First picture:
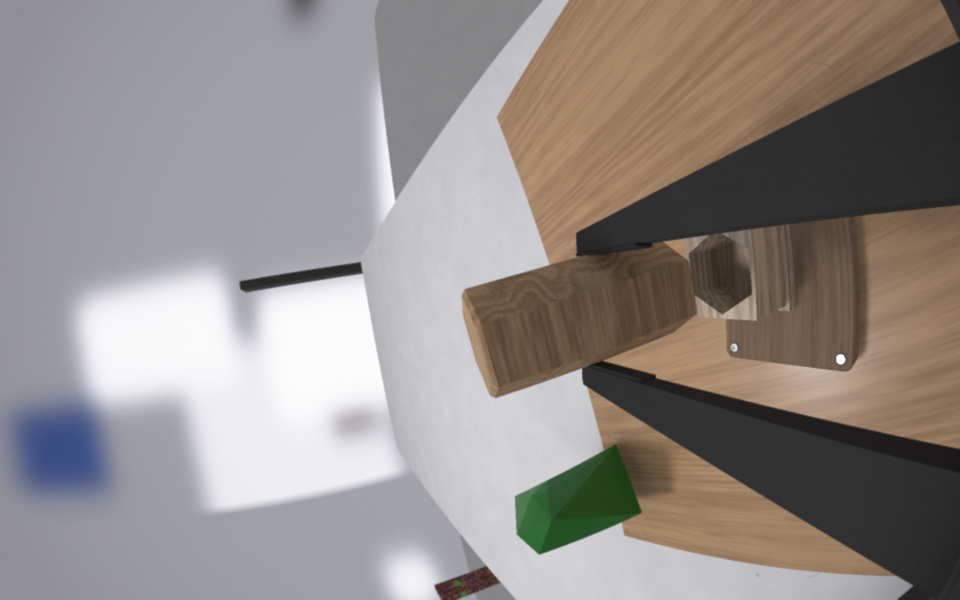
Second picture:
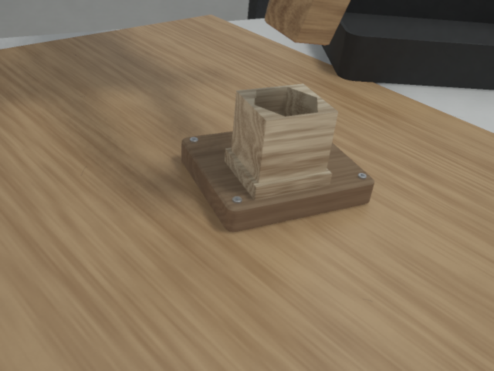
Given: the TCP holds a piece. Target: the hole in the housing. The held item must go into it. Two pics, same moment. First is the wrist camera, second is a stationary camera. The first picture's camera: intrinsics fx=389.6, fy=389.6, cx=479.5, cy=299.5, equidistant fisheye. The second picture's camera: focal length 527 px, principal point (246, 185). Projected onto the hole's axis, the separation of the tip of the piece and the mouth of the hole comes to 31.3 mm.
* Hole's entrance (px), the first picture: (719, 272)
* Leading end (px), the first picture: (668, 284)
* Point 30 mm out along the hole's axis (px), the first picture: (670, 283)
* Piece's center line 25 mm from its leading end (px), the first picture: (598, 307)
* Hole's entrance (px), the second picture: (286, 100)
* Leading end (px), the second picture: (296, 26)
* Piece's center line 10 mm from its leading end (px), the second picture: (306, 2)
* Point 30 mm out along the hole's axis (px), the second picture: (296, 29)
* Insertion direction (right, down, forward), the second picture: [-0.09, 0.83, 0.55]
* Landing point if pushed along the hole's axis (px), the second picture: (286, 100)
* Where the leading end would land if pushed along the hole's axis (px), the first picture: (719, 272)
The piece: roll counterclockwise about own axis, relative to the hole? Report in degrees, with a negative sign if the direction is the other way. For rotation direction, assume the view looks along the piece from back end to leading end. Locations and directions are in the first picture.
0.0
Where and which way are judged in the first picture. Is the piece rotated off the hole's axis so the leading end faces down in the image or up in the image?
Up
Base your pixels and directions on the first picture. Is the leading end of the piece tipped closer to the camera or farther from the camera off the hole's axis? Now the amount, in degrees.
16.0° closer
